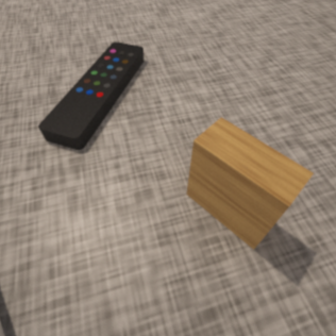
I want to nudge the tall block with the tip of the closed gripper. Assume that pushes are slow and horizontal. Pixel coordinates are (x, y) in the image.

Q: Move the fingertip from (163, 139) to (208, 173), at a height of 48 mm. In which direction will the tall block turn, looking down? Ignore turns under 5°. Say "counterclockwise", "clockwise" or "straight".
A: counterclockwise
